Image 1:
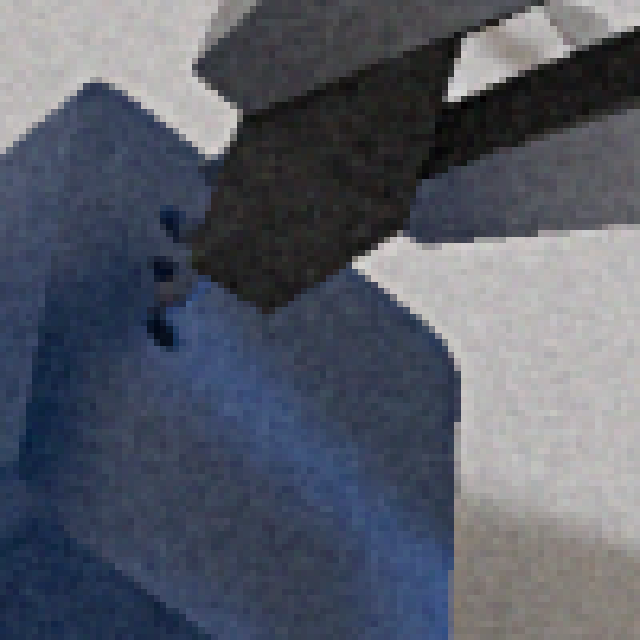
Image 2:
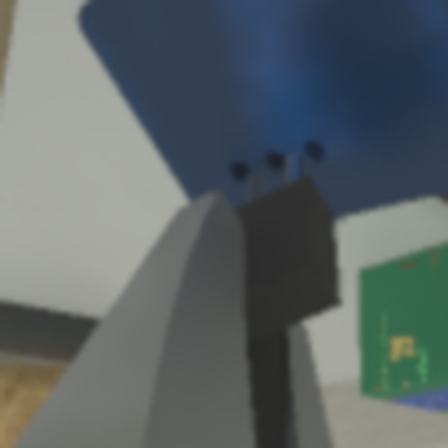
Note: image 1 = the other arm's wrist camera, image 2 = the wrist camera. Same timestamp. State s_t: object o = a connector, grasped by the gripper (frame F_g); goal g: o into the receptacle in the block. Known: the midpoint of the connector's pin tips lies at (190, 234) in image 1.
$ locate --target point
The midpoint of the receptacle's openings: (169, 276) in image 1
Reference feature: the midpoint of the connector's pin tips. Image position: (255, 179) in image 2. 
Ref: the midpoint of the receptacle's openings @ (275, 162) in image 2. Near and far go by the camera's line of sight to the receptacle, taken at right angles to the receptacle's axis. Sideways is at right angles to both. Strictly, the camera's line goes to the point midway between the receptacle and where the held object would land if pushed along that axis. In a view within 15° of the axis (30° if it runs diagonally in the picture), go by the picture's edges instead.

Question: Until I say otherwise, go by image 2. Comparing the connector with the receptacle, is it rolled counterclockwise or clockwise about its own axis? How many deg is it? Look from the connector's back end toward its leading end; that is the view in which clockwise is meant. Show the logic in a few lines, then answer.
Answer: Across its leading end, its midline runs from (209, 200) to (302, 157)
Matched to the receptacle, that would run from (209, 200) to (302, 157)
So it's rolled about 0°
Answer: 0°
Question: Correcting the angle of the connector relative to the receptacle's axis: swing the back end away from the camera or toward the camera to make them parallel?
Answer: away
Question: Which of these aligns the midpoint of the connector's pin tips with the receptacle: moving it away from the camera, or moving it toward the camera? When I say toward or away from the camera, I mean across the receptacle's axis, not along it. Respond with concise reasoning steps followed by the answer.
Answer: Image 2: leading end at (255, 179), receptacle at (275, 162)
Image 1: leading end at (190, 234), receptacle at (169, 276)
Let g be the gap along the axis, d the offset away from image 2's camera, and s the offset to the right in image 2
s ≈ -1.0 mm
In image 2 it looks 2.8 mm out along the axis: 0.66 g + 0.75 d = 2.8
In image 1 it looks -1.3 mm across the axis (down is positive): -0.9 d - 0.43 s = -1.3
Solving: g = 2.1 mm, d = 1.9 mm
Answer: toward
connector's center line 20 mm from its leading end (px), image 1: (366, 117)
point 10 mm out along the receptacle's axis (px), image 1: (277, 193)
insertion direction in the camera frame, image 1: [-0.61, 0.54, 0.58]
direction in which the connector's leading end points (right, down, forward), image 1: [-0.43, 0.37, 0.82]
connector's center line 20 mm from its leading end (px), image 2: (254, 294)
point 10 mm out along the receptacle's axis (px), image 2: (244, 215)
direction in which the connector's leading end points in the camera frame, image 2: [0.01, -0.58, 0.81]
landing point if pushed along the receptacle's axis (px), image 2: (261, 168)
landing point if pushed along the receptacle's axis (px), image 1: (168, 251)
